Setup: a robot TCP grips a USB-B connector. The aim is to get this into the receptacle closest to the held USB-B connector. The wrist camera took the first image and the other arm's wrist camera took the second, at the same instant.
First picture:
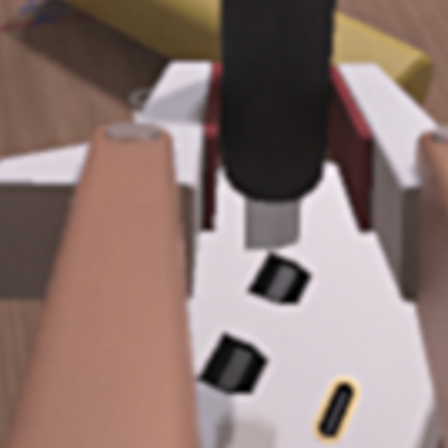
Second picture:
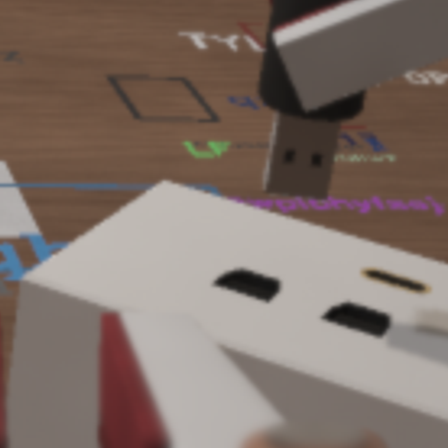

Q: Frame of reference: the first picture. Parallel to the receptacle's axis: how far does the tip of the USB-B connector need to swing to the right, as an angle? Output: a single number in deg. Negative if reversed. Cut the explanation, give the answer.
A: -1

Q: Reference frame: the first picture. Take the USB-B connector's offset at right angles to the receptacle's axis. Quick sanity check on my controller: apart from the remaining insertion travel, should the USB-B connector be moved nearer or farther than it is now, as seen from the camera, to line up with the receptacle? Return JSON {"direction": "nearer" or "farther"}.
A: {"direction": "farther"}

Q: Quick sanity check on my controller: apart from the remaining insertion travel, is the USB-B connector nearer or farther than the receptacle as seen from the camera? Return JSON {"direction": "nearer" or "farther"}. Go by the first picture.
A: {"direction": "nearer"}

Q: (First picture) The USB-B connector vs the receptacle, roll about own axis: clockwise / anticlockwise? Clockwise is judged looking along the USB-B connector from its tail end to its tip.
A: anticlockwise

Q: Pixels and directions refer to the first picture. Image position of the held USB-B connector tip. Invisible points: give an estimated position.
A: (271, 227)

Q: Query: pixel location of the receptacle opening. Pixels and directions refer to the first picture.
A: (281, 280)

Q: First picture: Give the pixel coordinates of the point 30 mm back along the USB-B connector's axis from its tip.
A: (276, 60)

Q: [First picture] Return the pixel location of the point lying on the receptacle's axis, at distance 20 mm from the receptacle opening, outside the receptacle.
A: (287, 185)

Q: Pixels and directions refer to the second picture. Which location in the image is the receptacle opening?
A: (250, 283)

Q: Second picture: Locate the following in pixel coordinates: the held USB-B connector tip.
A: (293, 187)

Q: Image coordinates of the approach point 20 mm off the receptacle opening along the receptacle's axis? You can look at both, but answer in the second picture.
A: (272, 147)

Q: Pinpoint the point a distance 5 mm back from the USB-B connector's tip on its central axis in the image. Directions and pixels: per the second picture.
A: (300, 152)

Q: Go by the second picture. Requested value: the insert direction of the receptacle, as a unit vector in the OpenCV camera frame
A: [-0.10, 0.93, 0.35]

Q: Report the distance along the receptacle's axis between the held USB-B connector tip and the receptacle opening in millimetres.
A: 15.5 mm

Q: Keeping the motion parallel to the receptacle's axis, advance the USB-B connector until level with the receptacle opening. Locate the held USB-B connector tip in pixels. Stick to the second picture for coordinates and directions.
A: (276, 293)

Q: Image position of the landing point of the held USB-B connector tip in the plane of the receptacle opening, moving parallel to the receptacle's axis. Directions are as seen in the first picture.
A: (267, 299)
